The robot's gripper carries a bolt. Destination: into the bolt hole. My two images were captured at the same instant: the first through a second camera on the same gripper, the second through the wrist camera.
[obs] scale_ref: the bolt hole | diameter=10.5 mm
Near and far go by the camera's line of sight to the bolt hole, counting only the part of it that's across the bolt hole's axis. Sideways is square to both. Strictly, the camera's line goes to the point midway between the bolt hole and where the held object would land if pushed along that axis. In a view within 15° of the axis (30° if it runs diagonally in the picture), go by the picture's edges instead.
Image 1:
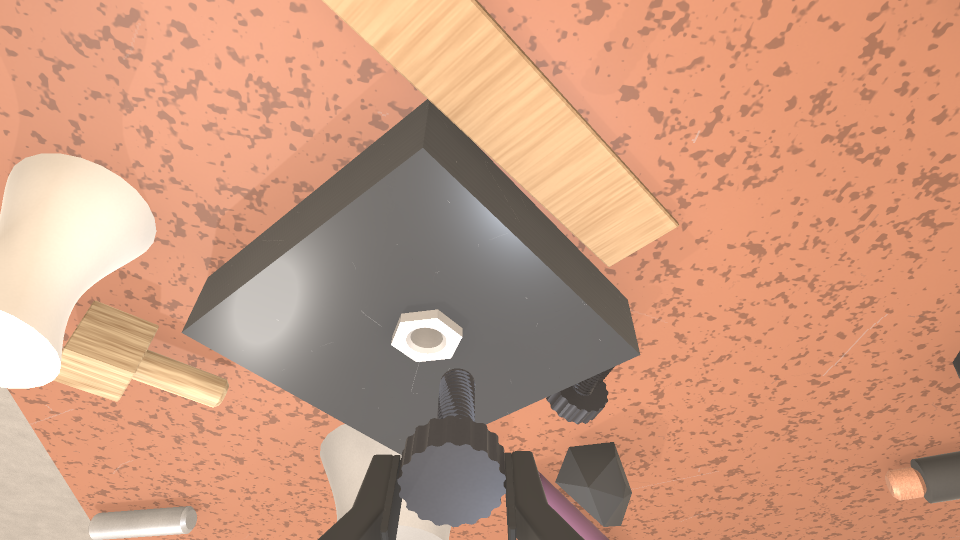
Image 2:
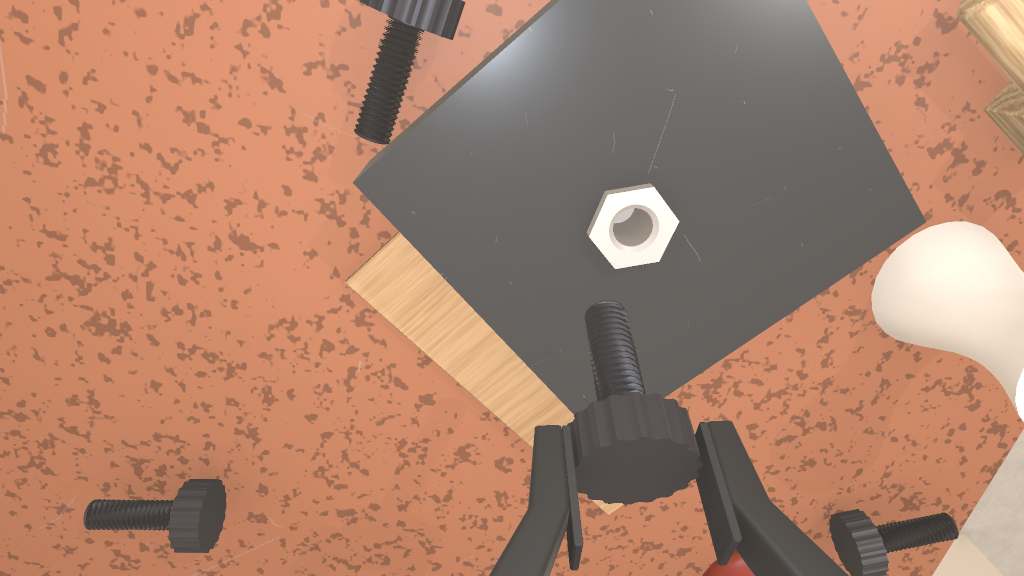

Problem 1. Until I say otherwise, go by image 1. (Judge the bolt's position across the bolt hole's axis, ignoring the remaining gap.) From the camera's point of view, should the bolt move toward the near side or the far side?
Toward the far side.
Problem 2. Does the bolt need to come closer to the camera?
No.
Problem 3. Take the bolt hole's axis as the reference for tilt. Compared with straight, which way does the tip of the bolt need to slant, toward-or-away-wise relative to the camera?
Toward the camera
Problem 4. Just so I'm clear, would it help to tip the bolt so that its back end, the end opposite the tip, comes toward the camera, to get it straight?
No
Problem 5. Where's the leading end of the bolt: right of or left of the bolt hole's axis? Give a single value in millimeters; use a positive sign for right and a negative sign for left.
10
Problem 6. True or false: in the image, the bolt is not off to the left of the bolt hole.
True
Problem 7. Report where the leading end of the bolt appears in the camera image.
(457, 382)
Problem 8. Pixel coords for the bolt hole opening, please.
(426, 341)
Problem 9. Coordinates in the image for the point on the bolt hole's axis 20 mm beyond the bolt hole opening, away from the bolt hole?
(421, 392)
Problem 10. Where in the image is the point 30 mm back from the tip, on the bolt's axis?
(453, 455)
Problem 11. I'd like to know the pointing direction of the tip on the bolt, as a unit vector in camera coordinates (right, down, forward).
[0.00, -0.40, 0.92]
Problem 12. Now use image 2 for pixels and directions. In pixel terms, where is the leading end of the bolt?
(605, 314)
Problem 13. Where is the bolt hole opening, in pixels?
(634, 229)
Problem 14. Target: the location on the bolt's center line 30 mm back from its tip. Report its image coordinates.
(626, 426)
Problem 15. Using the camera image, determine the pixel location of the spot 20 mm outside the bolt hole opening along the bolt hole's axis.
(654, 256)
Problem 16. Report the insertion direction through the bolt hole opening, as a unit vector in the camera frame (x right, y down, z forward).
[-0.05, -0.40, 0.91]
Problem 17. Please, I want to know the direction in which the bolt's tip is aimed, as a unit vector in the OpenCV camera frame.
[-0.03, -0.69, 0.72]
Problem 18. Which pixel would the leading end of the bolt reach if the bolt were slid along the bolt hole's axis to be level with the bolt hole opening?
(587, 272)
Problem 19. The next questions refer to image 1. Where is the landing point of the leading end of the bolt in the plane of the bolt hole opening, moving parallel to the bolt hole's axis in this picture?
(460, 315)
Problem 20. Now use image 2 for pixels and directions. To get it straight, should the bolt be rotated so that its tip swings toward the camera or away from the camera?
Away from the camera
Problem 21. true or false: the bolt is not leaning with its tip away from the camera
true
